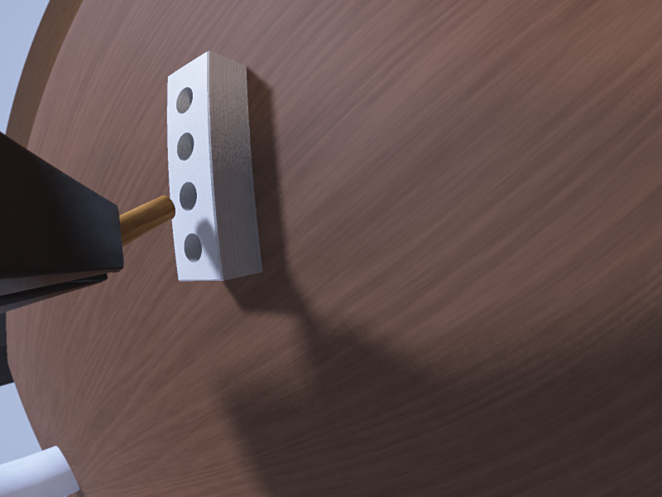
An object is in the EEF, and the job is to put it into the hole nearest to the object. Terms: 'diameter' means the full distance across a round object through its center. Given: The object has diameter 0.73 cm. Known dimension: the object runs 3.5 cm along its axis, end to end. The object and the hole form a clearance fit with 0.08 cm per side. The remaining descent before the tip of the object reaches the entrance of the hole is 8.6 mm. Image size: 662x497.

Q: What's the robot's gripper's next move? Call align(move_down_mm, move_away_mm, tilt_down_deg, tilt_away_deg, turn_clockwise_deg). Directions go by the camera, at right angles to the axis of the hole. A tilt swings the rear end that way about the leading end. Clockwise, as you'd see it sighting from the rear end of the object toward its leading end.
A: align(-3.4, 1.0, -18, 9, 0)
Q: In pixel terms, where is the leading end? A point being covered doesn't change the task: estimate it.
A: [166, 207]
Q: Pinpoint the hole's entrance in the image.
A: [187, 196]
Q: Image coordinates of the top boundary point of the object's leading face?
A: [163, 195]
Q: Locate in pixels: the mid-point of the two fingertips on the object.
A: [110, 245]
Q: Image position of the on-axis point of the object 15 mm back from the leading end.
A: [127, 227]
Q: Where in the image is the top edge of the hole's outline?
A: [188, 181]
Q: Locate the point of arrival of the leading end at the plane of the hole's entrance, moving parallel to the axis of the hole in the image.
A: [189, 207]
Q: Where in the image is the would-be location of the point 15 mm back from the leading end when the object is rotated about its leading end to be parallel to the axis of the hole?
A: [120, 208]
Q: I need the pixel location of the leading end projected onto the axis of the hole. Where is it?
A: [164, 196]
